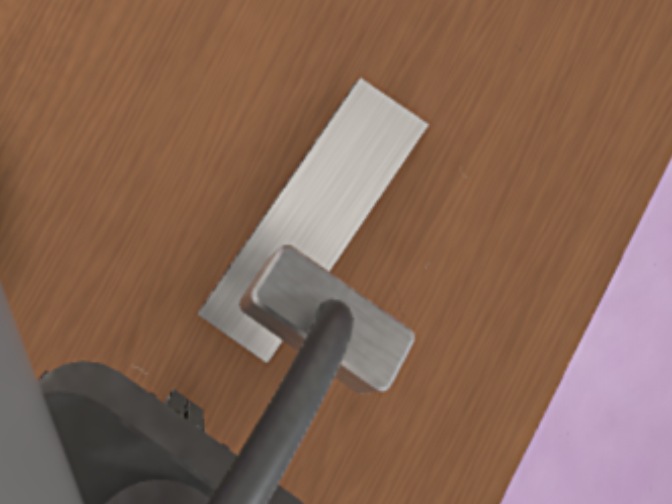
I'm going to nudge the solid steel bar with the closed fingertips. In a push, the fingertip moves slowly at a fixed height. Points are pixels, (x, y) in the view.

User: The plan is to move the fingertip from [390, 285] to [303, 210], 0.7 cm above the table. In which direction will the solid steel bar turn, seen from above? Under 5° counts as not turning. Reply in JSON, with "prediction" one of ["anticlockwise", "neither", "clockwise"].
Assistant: {"prediction": "neither"}
